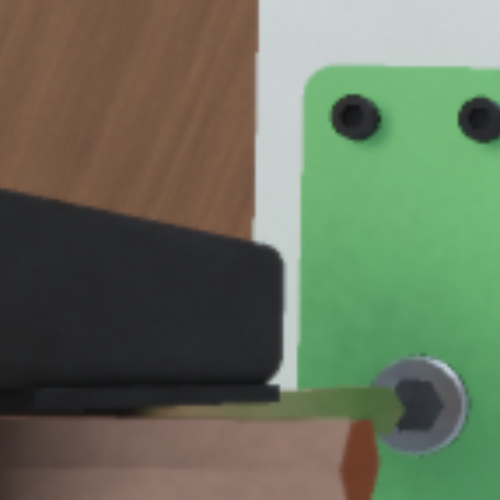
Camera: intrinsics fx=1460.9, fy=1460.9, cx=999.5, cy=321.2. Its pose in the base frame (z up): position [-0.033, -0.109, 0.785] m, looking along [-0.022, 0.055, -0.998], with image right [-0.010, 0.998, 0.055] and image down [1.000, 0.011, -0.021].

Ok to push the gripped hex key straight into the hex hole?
Yes. It's lined up and straight, so guide it straight in.
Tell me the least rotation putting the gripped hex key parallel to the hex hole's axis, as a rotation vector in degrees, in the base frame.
[0, 0, 0]
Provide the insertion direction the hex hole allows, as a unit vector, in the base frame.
[0.00, 0.00, -1.00]
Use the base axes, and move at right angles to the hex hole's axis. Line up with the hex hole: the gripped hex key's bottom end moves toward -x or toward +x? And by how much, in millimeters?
0 mm
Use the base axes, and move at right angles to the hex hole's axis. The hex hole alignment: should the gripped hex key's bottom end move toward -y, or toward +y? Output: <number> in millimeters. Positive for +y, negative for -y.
0
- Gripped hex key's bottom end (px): [378, 409]
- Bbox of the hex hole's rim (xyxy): [386, 380, 442, 431]
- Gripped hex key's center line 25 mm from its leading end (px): [259, 422]
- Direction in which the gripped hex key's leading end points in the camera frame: [-0.05, 0.02, 1.00]
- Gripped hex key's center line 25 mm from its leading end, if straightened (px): [259, 422]
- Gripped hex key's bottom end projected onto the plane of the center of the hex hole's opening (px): [412, 405]
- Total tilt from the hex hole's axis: 0 degrees
